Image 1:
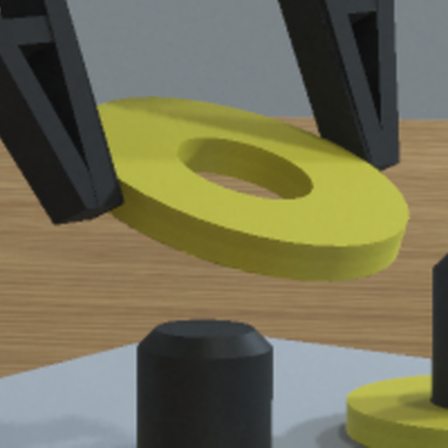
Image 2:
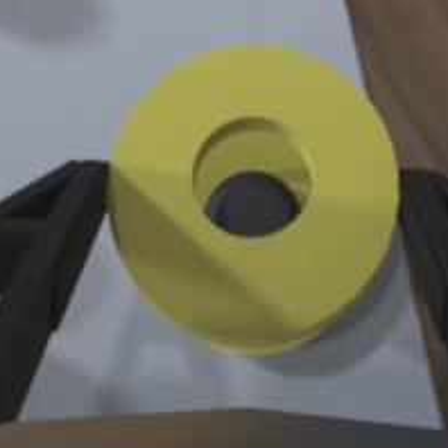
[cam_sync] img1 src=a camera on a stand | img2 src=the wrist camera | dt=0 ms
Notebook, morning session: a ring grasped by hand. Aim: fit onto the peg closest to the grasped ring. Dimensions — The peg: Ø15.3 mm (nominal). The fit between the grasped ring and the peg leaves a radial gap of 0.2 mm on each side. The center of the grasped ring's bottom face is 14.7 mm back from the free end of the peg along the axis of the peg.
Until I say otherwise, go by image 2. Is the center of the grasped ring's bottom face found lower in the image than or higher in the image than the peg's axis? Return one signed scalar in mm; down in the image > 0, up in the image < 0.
-5.0
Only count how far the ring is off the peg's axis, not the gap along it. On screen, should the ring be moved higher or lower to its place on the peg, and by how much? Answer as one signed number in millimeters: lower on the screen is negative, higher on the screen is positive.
-5.0 mm
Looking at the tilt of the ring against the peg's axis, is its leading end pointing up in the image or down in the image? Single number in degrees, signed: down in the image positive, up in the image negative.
20
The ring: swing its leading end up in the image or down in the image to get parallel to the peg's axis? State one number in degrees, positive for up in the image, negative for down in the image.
20
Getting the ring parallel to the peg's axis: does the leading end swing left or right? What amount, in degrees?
left, 1°
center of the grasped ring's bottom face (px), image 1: (234, 203)
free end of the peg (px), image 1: (205, 328)
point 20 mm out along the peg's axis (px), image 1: (205, 151)
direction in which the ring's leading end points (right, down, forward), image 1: [-0.25, 0.93, 0.25]
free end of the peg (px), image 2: (252, 226)
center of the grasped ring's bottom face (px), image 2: (253, 187)
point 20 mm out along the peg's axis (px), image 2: (249, 229)
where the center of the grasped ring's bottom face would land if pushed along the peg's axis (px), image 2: (255, 189)
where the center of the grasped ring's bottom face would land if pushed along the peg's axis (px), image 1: (233, 334)
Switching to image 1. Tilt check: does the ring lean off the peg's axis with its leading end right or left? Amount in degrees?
left, 15°
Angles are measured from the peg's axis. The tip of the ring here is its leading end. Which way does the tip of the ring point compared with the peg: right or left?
Left
